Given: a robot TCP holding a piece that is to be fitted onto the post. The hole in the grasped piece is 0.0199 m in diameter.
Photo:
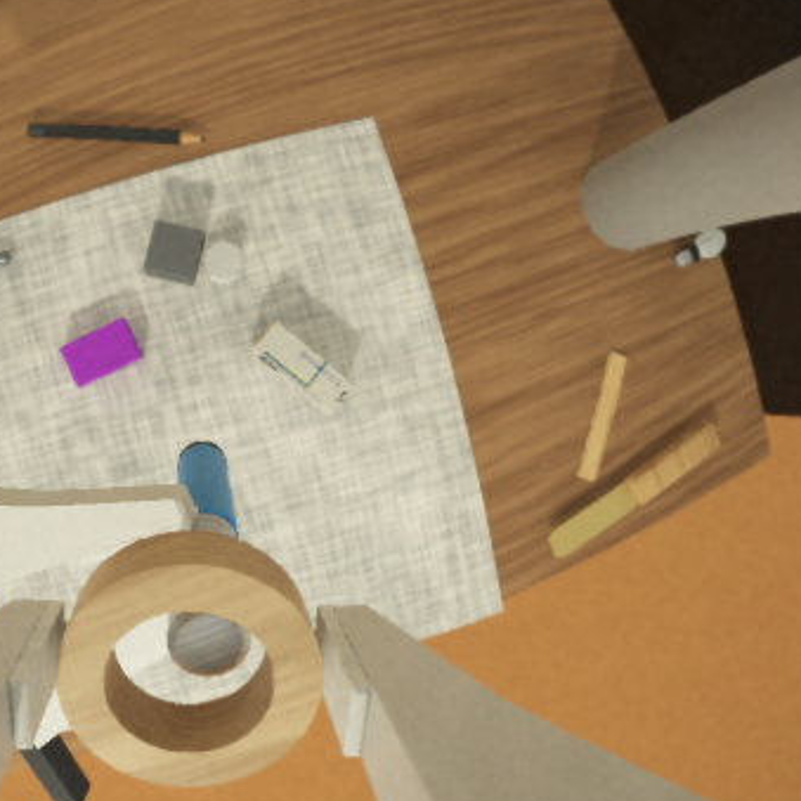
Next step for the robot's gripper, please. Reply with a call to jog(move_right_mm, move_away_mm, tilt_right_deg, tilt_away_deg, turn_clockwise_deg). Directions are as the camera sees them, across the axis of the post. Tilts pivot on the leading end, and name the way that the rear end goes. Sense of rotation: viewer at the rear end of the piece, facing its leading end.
jog(2.5, 1.6, 0, 0, 0)
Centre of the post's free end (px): (209, 645)
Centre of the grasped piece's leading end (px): (189, 641)
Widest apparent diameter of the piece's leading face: 239 px
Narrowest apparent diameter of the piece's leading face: 206 px
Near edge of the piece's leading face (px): (188, 529)
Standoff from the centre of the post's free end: 1.7 mm
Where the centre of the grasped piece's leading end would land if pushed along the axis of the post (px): (190, 635)
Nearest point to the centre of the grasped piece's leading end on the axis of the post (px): (209, 651)
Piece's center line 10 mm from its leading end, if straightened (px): (189, 682)
